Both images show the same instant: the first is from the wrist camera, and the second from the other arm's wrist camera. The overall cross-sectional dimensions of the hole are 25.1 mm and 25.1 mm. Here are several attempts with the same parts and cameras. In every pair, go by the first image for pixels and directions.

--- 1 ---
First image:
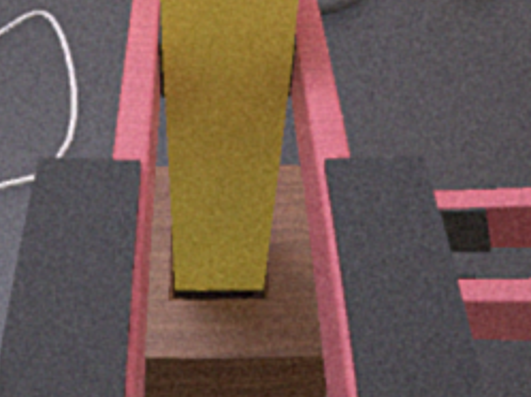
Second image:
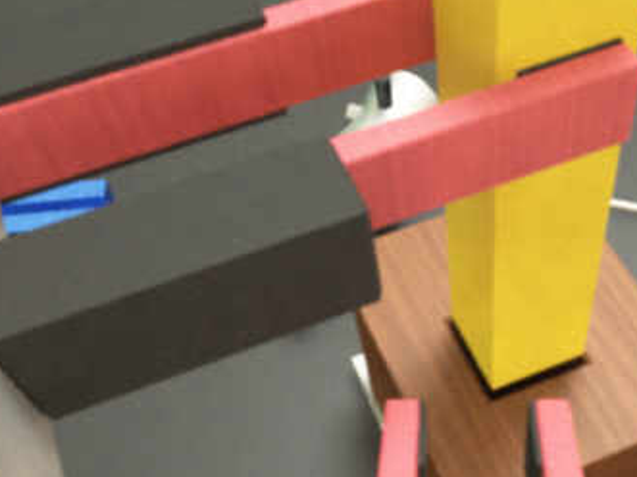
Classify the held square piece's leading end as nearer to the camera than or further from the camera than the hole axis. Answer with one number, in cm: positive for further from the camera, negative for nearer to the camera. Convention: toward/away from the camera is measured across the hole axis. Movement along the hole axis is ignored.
0.0
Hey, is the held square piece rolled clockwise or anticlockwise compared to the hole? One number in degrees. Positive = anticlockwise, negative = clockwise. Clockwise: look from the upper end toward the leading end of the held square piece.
0
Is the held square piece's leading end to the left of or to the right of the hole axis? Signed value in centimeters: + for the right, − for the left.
0.0

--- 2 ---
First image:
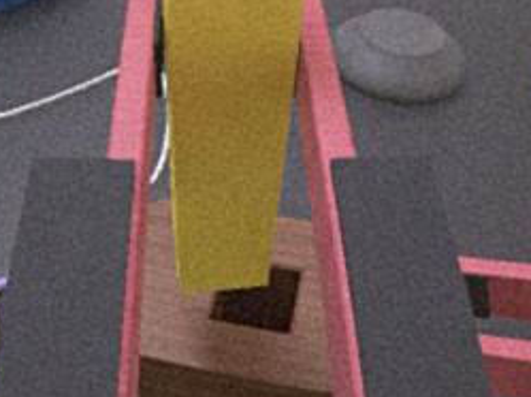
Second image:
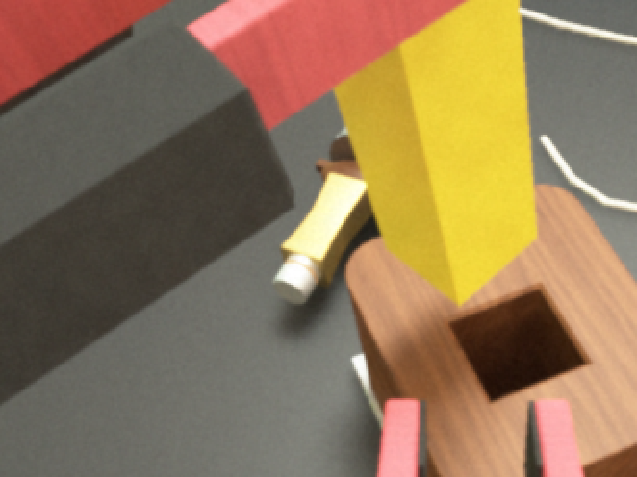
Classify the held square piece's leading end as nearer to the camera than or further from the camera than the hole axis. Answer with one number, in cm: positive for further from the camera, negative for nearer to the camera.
-0.7
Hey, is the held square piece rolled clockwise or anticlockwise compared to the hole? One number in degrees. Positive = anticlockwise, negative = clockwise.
20
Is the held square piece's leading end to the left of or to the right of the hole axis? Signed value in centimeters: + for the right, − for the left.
-1.2

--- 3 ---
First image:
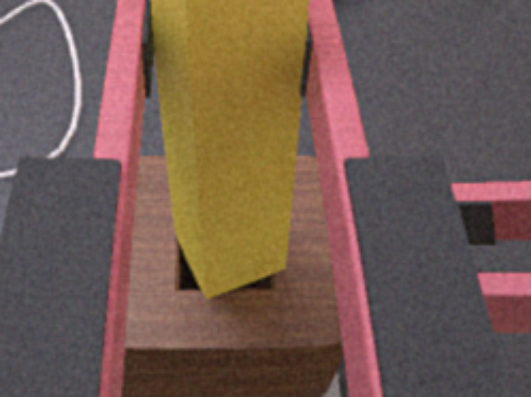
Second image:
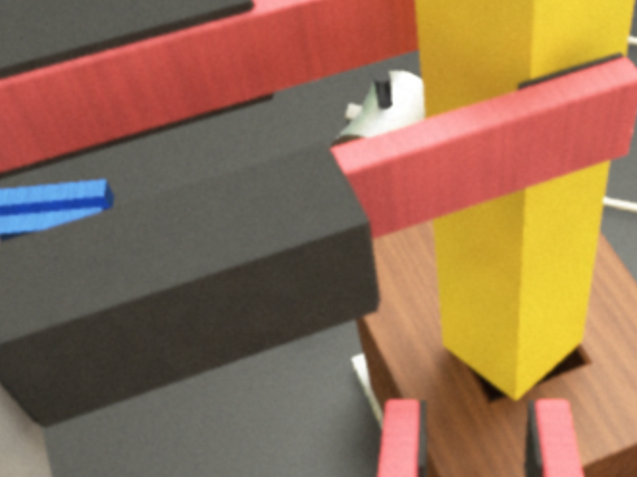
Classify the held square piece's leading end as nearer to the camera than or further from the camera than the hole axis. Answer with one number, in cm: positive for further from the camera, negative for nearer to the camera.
-0.2
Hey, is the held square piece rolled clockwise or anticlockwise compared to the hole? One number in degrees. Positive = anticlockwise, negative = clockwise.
22
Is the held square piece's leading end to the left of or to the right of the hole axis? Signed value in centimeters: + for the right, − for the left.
0.1

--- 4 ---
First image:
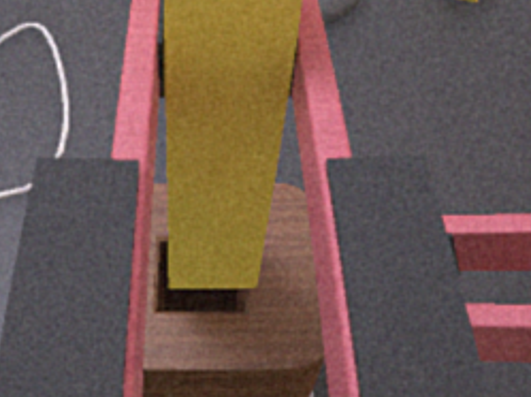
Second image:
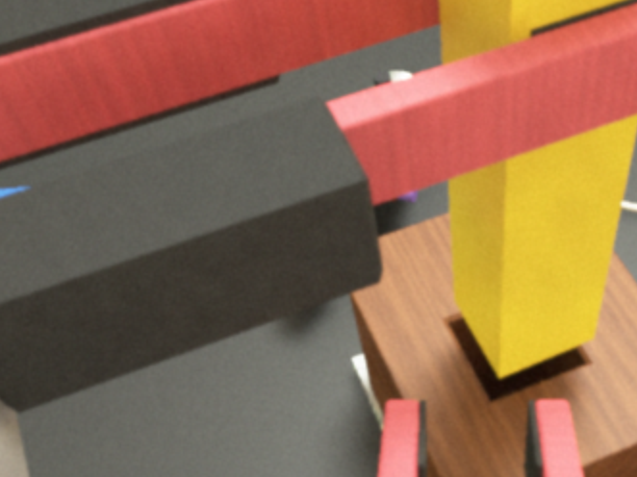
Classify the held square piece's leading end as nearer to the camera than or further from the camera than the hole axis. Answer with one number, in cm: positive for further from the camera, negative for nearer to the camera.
0.0
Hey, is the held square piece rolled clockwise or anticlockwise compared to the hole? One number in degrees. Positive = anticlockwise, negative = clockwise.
1
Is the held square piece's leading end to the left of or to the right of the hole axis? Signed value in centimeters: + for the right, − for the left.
0.3
